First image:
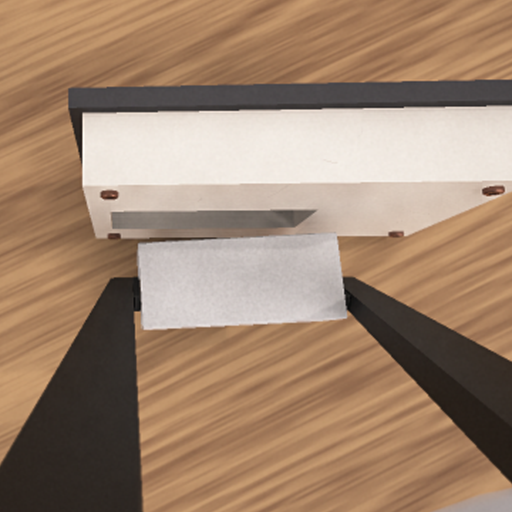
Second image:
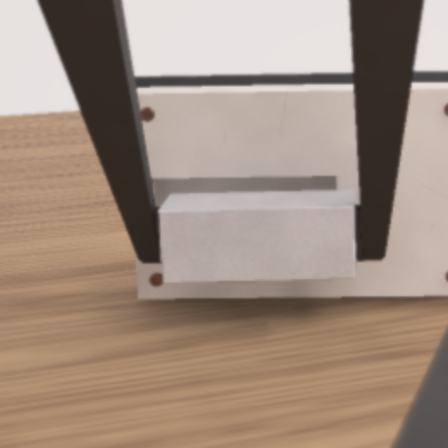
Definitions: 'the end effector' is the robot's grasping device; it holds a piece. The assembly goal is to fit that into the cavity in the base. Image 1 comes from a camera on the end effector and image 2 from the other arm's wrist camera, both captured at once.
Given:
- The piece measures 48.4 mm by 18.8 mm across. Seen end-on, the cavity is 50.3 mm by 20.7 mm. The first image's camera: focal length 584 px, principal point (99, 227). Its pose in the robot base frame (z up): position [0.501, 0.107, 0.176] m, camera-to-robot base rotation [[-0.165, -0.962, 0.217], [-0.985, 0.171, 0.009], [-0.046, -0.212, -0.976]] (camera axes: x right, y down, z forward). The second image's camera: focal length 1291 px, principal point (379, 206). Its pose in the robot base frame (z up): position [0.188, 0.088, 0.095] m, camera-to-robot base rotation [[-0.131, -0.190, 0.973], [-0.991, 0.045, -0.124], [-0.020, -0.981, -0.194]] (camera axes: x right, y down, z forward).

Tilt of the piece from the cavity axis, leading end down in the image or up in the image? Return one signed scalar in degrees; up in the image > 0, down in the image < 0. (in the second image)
1

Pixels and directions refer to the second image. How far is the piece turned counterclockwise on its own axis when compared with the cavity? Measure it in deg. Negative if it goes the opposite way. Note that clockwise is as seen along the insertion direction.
0

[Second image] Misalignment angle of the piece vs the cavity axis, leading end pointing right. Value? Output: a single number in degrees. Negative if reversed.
-3

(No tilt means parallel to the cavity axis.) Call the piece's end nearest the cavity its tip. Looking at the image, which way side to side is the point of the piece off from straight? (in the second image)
Left

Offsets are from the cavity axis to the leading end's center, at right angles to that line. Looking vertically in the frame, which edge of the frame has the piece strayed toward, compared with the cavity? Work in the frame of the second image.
The bottom edge

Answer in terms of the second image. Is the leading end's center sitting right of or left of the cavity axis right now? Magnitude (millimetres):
Right, 6 mm

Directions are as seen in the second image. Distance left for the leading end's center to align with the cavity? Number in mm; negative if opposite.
6

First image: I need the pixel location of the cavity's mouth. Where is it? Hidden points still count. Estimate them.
(207, 220)

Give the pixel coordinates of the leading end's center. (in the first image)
(230, 243)

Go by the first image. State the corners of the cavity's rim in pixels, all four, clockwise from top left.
(110, 211), (318, 209), (294, 227), (112, 229)

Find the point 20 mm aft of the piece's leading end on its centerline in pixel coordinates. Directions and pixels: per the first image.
(237, 320)

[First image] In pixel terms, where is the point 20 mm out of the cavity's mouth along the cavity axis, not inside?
(210, 297)

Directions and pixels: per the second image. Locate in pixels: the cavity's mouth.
(244, 214)

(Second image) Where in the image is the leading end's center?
(263, 226)

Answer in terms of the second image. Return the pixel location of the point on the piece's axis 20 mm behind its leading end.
(257, 244)

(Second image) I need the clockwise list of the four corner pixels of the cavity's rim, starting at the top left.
(150, 178), (336, 175), (338, 251), (154, 253)

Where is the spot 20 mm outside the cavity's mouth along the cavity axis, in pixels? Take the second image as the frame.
(233, 230)

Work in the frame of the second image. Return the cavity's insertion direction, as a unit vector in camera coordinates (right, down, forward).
[0.04, -0.19, 0.98]

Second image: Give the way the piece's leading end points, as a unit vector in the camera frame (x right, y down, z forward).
[-0.01, -0.21, 0.98]

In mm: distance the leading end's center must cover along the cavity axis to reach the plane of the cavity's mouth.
6 mm

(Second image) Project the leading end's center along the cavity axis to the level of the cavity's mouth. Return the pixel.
(266, 221)

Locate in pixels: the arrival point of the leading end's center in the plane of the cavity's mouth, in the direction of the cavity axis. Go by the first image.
(229, 221)

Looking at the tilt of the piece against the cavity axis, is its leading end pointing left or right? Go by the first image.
Left
